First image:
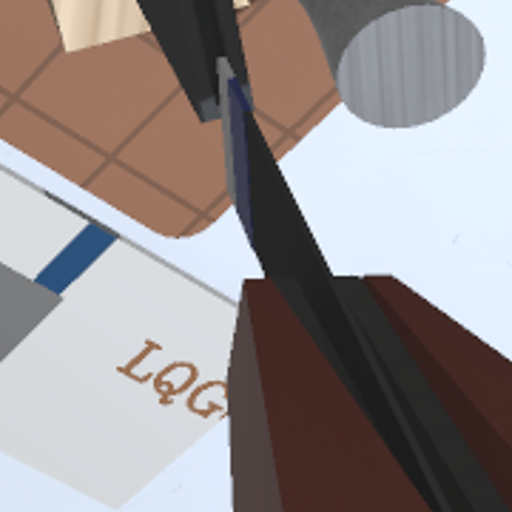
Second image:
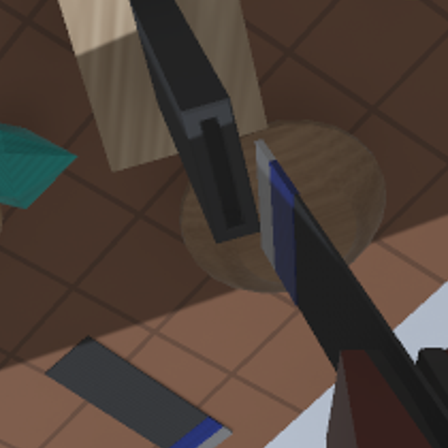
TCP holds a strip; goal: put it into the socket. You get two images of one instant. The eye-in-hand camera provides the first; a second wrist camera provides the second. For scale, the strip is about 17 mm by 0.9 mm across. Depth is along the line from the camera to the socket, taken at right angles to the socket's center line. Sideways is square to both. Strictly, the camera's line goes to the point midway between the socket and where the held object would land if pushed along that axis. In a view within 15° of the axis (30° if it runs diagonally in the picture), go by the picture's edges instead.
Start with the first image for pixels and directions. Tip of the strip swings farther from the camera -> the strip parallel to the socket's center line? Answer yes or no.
no

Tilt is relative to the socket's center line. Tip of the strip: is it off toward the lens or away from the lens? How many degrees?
Away from the lens, 4.6°

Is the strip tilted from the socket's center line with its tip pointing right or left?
right

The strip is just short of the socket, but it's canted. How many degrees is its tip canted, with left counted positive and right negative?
-3.1°

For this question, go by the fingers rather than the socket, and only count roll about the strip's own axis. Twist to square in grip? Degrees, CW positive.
+9.4°

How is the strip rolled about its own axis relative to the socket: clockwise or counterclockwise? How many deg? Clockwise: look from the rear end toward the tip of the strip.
6.9 deg clockwise

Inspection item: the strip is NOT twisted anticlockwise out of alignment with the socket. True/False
True

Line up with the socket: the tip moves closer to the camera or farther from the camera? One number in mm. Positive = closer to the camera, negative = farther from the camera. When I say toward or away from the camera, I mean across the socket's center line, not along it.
2.7

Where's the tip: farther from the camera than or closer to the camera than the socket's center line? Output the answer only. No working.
farther
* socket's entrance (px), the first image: [213, 42]
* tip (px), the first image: [226, 124]
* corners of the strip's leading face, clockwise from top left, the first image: [217, 58], [225, 57], [234, 188], [227, 189]
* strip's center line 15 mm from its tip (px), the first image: [267, 215]
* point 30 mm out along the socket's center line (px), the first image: [325, 221]
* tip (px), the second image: [262, 195]
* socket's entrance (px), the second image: [223, 175]
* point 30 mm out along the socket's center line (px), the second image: [304, 344]
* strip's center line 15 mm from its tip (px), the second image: [317, 283]
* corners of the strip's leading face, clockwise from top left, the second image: [255, 140], [262, 139], [268, 246], [261, 248]
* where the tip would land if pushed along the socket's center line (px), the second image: [237, 148]
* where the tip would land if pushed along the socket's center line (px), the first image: [196, 72]
